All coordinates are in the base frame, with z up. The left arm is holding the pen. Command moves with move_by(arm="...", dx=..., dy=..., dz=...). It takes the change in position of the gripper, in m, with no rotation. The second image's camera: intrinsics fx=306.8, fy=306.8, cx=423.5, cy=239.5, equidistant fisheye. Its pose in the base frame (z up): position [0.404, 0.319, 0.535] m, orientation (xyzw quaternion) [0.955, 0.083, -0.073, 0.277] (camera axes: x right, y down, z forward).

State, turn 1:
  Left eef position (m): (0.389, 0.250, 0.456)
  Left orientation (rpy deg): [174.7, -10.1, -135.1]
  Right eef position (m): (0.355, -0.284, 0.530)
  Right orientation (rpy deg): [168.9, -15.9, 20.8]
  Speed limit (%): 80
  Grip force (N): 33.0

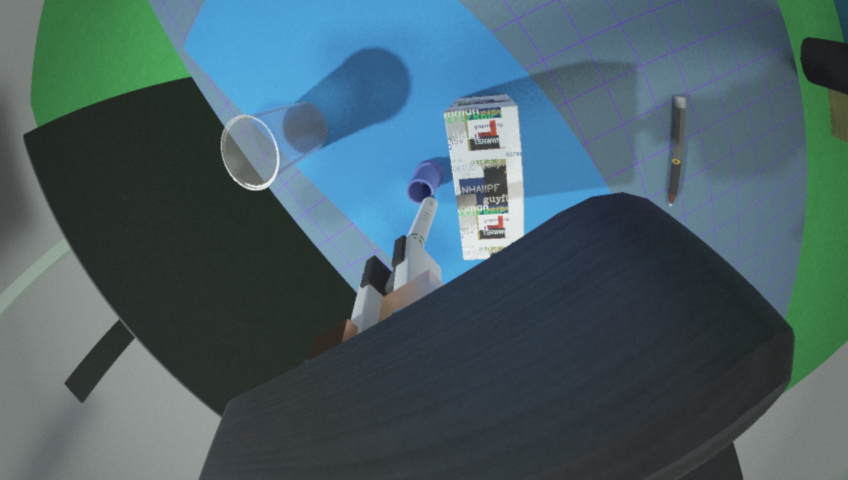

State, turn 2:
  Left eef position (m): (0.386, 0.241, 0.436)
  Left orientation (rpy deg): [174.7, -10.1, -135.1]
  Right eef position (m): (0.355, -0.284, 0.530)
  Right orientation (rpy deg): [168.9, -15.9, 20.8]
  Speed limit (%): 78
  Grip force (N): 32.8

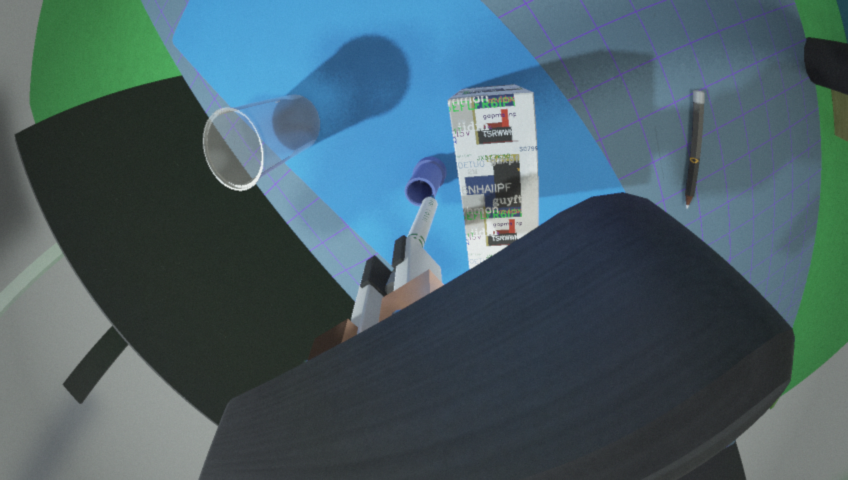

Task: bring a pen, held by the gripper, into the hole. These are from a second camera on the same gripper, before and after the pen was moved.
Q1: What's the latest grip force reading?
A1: 32.8 N
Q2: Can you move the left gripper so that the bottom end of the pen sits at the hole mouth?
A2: move_by(arm="left", dx=-0.009, dy=-0.002, dz=-0.004)
